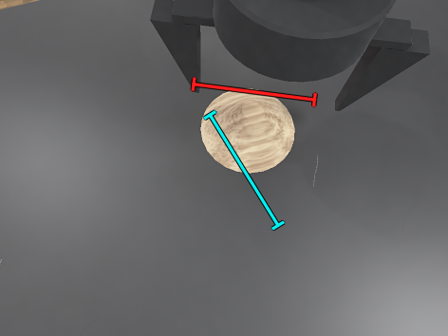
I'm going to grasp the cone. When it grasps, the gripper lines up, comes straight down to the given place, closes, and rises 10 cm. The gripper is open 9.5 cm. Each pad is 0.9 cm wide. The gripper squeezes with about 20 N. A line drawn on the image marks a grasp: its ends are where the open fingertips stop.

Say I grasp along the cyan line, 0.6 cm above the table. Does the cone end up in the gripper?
No
